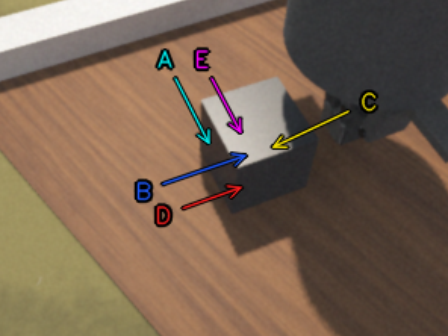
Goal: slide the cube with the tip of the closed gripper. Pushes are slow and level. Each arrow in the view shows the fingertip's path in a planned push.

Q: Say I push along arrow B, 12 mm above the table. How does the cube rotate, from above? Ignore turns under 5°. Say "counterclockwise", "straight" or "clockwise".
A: straight
